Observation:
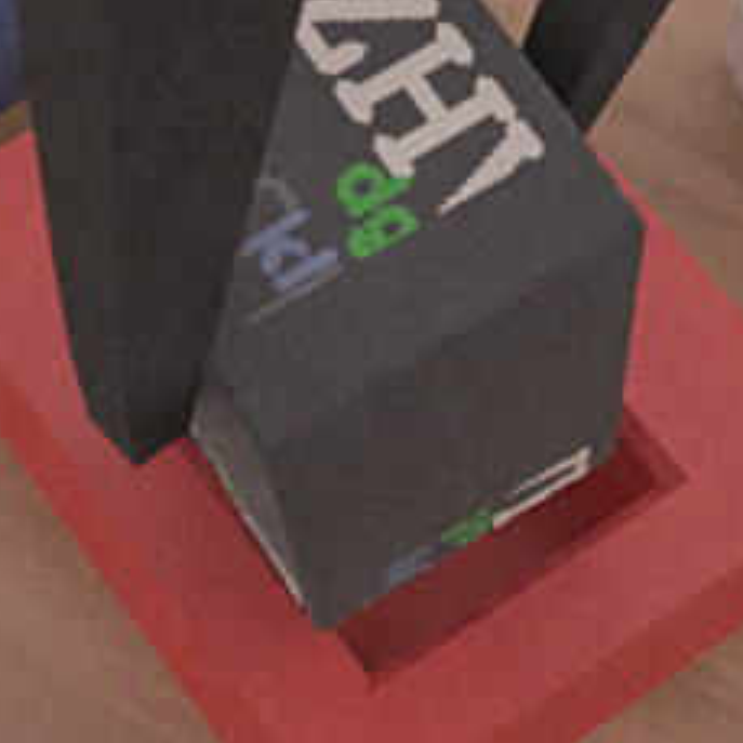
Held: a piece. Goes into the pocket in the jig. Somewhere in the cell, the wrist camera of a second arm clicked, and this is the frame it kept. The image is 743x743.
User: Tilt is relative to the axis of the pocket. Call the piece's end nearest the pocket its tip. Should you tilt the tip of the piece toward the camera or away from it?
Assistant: toward
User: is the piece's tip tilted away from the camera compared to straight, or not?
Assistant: yes
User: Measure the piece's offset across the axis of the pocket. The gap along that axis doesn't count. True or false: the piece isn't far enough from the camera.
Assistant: False
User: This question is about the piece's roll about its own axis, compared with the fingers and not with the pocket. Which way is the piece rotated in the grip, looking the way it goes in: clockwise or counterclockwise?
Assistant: clockwise
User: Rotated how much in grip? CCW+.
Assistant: -12°
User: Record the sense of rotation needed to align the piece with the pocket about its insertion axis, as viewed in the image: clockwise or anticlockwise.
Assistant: anticlockwise
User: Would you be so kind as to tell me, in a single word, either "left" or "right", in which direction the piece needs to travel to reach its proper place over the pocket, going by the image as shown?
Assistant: right
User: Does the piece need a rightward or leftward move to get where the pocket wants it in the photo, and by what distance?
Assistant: Rightward, 4 mm
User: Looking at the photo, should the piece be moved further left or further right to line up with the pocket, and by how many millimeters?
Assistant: Further right, 4 mm
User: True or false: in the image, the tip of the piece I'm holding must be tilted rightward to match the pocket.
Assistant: False
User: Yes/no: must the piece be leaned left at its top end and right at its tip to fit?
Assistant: no
